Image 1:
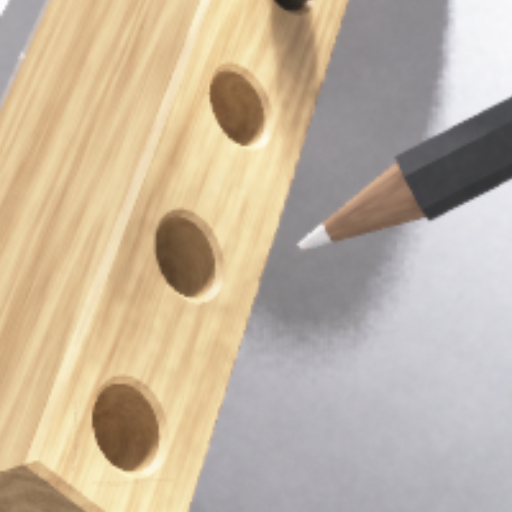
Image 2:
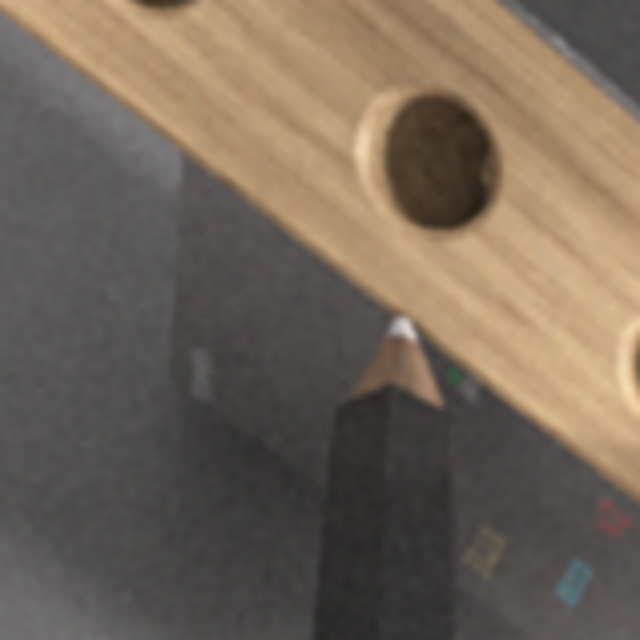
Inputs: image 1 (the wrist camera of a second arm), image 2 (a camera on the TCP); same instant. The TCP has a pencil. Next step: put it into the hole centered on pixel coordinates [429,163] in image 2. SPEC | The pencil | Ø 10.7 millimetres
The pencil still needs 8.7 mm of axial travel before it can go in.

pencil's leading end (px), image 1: (300, 247)
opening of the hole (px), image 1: (189, 255)
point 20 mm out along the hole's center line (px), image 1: (292, 215)
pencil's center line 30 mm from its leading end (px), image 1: (485, 151)
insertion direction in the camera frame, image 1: [-0.70, 0.27, 0.66]
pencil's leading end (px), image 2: (402, 322)
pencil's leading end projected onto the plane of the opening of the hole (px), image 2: (434, 318)
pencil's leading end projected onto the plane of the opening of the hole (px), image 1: (257, 263)

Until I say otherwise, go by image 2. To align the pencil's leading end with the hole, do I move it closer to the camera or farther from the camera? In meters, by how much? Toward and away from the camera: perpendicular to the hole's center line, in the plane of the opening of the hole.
closer, 0.0010 m

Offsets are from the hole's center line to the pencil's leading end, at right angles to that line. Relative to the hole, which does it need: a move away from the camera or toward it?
toward

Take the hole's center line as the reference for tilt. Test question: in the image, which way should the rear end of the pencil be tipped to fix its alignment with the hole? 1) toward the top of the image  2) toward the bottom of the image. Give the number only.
1

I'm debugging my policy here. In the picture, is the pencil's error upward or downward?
Downward

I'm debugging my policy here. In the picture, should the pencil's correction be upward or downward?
Upward

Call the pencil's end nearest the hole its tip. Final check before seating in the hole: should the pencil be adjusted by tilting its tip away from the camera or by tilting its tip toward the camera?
It should be adjusted by tilting its tip 15° toward the camera.
